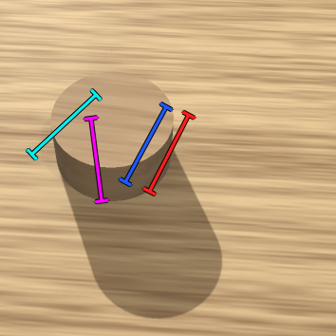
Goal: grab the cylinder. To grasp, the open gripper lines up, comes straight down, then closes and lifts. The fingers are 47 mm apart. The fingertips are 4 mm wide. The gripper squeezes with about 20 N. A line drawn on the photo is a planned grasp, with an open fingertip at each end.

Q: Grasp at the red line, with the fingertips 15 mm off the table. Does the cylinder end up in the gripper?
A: No
